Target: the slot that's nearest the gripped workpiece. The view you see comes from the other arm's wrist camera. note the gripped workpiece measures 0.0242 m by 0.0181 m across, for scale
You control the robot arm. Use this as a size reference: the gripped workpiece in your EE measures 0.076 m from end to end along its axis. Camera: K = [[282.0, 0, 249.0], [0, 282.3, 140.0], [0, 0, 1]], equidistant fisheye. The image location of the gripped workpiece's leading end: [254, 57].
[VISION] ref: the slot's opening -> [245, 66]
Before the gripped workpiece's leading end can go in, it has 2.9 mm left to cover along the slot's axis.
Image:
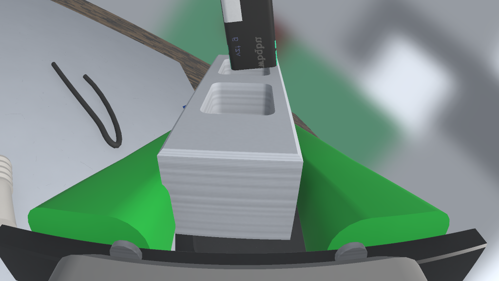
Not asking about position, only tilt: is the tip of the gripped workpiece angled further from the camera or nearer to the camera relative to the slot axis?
further
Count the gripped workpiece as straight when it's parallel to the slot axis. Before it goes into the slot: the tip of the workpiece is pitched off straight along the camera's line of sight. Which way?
Away from the lens
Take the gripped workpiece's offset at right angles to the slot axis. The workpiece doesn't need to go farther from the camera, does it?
No, it doesn't.
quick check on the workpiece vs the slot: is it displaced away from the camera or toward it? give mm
away from the camera, 4 mm
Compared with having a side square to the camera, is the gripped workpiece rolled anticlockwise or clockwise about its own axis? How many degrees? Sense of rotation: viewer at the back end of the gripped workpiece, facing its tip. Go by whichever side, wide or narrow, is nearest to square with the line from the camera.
clockwise, 3°
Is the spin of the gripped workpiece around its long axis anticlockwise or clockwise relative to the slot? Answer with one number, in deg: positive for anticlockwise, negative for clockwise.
-1
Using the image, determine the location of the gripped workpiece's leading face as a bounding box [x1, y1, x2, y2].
[230, 46, 277, 71]
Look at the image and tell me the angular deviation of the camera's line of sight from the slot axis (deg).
75°
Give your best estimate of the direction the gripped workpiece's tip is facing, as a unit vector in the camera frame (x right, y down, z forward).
[0.11, 0.78, 0.61]
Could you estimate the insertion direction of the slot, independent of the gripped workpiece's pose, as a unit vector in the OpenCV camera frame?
[-0.02, 0.87, 0.49]
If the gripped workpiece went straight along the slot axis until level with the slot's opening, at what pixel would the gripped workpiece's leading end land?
[254, 64]
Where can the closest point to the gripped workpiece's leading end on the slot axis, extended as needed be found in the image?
[245, 59]
